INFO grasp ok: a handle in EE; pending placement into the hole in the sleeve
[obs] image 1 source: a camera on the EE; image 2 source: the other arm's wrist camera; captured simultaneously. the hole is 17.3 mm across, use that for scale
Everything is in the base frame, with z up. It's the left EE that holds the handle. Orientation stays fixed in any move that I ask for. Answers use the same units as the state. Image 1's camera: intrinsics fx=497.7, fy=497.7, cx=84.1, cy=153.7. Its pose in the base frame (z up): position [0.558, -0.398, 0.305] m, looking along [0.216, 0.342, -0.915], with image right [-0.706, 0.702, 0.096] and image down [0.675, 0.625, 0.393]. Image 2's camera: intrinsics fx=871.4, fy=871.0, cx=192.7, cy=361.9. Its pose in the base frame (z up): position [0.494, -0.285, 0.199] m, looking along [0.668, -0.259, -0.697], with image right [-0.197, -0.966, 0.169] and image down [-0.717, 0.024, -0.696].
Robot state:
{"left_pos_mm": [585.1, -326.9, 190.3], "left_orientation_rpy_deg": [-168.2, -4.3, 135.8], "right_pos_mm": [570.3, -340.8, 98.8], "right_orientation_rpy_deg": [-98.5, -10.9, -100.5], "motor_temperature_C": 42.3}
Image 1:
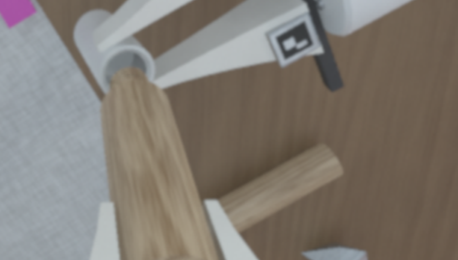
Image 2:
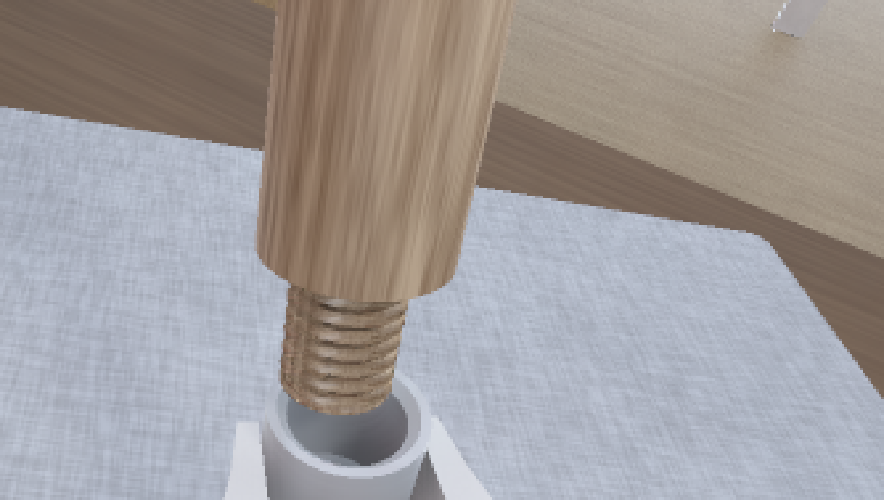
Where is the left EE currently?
[585.1, -326.9, 190.3]
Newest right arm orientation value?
[-98.5, -10.9, -100.5]
